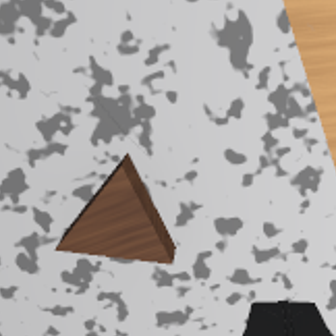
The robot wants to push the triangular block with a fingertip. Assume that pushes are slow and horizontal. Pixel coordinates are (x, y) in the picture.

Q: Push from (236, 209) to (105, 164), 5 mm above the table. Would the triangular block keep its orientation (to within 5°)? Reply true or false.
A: false
